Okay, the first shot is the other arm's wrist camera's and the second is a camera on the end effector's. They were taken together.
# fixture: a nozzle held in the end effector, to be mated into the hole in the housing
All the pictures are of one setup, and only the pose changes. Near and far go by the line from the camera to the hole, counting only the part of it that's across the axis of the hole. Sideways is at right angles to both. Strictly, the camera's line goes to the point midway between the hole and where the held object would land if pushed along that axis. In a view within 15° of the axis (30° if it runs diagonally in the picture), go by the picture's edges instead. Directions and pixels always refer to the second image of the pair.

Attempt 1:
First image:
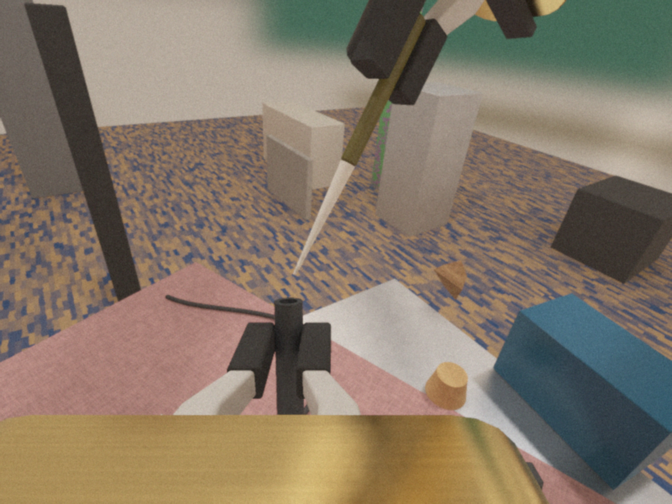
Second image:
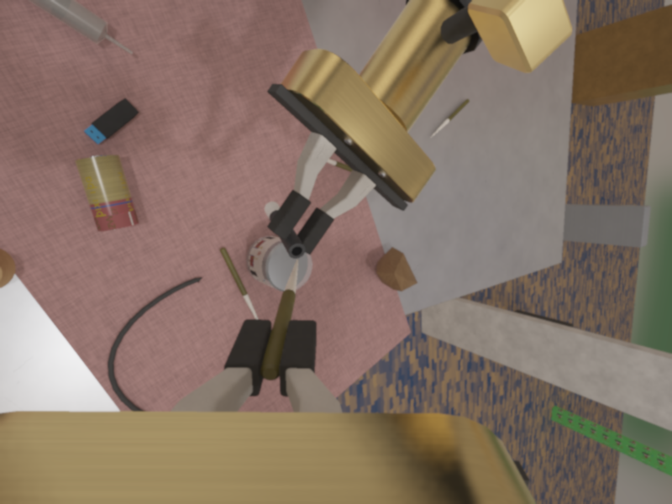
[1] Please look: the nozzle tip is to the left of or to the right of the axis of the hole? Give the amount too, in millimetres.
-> left, 3 mm
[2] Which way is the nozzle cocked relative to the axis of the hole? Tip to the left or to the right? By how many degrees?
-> right, 14°
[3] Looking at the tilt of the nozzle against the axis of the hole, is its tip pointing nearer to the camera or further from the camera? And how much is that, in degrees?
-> further, 23°
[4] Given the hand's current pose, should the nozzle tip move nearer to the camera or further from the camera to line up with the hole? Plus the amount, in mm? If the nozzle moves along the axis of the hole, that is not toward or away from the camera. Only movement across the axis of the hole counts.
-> further, 1 mm
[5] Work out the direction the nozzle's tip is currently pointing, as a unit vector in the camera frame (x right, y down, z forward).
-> [-0.01, -0.32, 0.95]
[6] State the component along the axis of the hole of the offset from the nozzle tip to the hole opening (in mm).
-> 10 mm

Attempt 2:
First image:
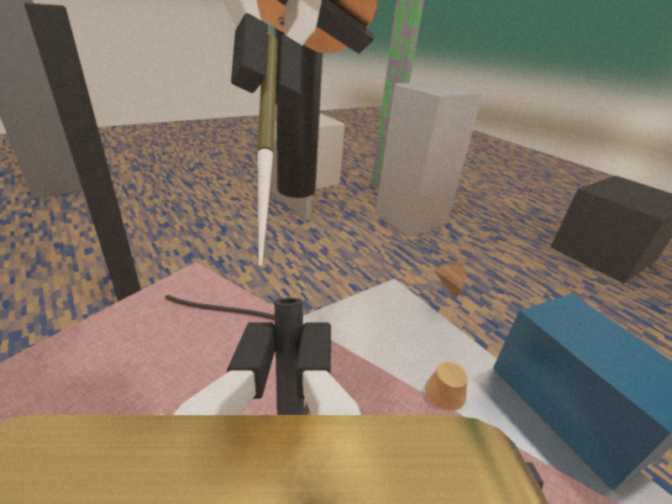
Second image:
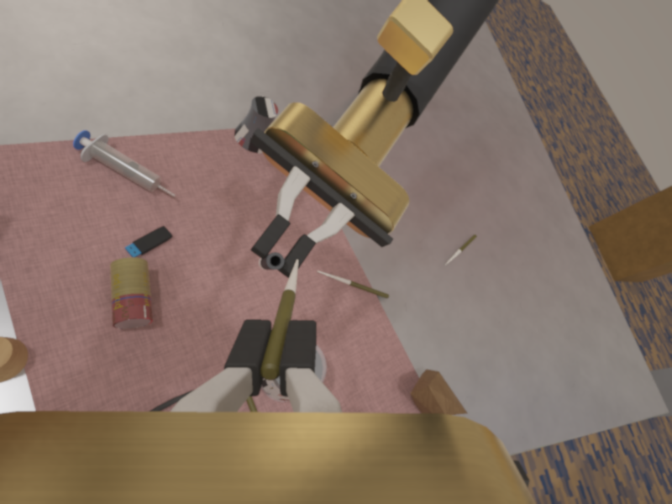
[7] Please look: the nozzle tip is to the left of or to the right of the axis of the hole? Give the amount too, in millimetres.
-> right, 11 mm
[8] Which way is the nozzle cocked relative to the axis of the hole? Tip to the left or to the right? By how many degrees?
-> right, 14°
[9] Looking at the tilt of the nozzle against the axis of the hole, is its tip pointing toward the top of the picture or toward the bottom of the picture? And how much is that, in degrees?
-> up, 22°
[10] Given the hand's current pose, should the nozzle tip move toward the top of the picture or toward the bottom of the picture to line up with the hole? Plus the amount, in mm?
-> 0 mm
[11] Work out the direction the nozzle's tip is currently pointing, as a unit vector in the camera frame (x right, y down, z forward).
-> [-0.01, -0.32, 0.95]
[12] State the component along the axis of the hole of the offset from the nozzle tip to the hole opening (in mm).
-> 15 mm

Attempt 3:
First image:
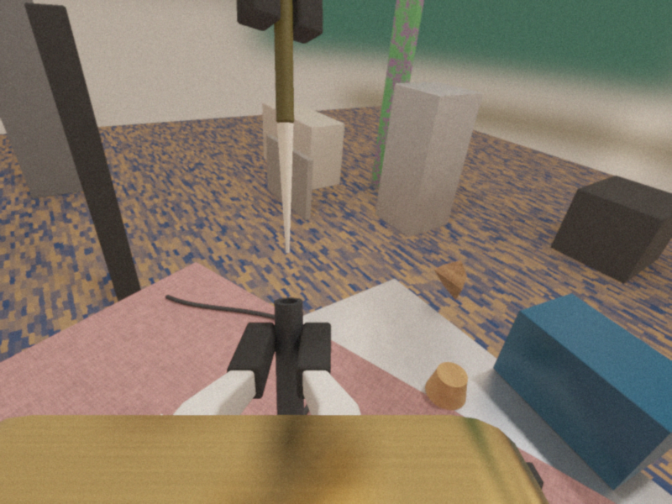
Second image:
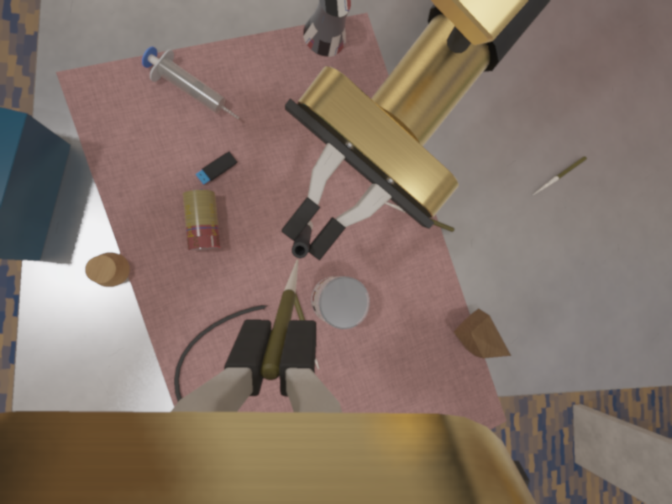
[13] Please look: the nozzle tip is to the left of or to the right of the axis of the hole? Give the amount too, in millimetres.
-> 0 mm
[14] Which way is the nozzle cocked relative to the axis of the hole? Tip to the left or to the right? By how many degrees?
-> 0°
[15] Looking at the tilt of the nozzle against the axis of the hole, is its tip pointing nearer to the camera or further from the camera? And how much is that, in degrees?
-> 0°
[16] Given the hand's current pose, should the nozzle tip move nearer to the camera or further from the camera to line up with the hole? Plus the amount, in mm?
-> 0 mm
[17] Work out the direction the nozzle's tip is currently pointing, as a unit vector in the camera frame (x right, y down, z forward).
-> [-0.01, -0.32, 0.95]
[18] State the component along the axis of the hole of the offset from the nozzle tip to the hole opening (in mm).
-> 19 mm

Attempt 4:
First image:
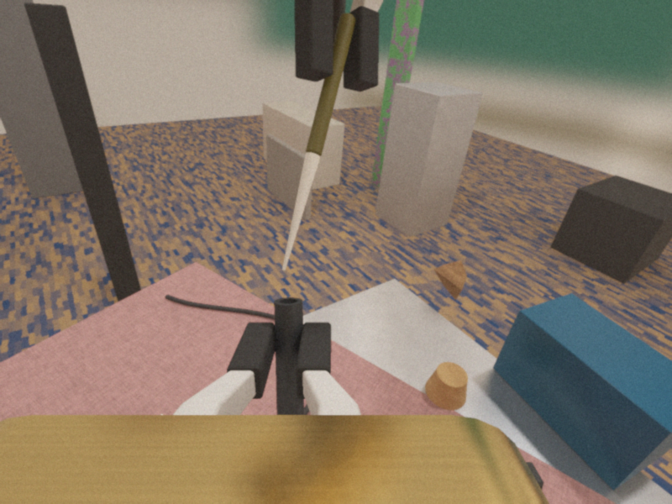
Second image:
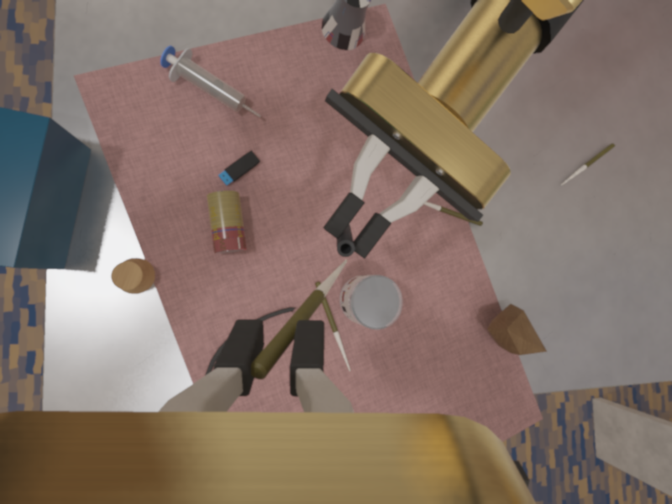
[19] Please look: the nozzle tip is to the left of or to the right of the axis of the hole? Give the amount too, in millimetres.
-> 0 mm
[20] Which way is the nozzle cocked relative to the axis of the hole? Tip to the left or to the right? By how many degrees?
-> right, 18°
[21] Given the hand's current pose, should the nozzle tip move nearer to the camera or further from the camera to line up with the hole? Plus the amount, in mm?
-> nearer, 3 mm
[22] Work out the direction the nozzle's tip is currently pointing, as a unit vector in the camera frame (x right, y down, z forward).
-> [0.30, -0.33, 0.90]
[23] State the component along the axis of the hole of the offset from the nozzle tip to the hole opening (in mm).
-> 12 mm

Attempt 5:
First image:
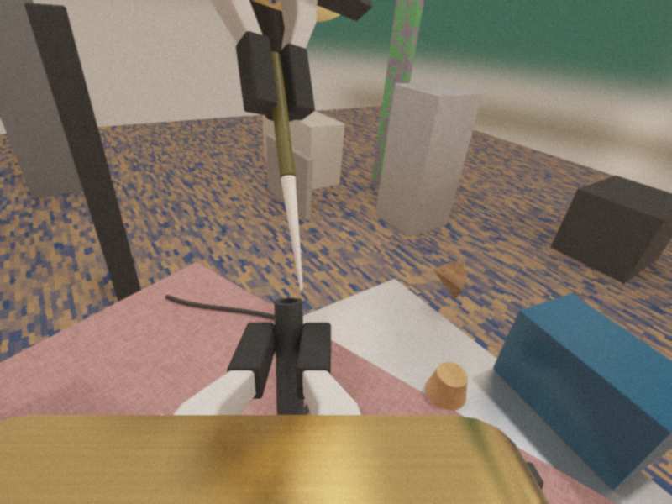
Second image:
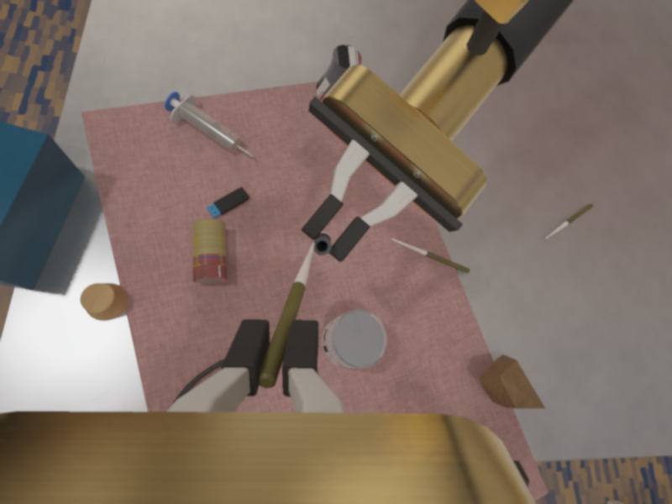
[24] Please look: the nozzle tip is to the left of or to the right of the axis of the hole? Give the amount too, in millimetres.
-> left, 5 mm
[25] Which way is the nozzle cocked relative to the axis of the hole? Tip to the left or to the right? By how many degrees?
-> right, 7°
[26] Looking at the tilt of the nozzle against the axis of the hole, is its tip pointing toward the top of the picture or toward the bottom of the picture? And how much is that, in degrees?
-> up, 21°
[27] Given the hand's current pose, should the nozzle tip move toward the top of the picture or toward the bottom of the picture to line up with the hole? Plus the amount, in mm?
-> down, 2 mm
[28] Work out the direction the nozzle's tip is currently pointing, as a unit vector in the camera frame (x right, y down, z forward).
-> [0.09, -0.45, 0.89]
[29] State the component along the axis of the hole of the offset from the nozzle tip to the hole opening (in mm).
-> 4 mm

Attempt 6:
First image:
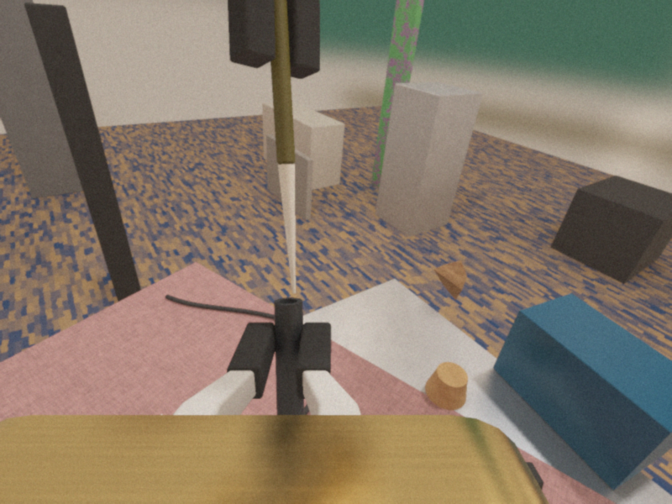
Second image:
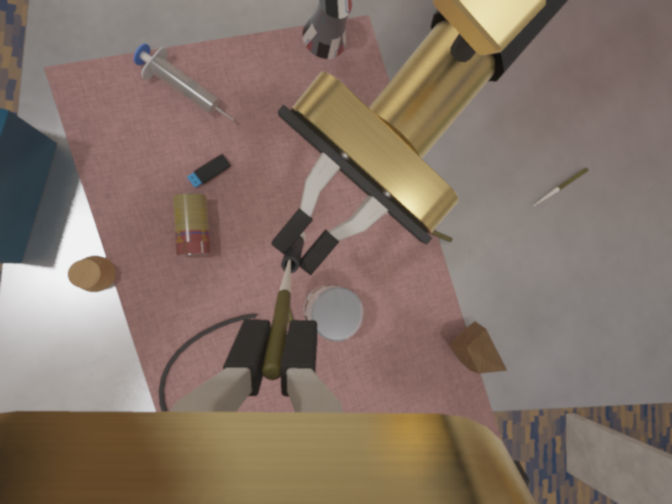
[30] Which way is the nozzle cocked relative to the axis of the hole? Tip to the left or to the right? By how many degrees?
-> left, 3°
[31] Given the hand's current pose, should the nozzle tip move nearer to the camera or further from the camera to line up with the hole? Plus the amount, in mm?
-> further, 4 mm
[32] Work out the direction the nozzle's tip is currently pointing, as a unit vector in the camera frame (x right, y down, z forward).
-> [-0.06, -0.32, 0.94]
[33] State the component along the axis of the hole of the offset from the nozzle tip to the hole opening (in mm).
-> 4 mm
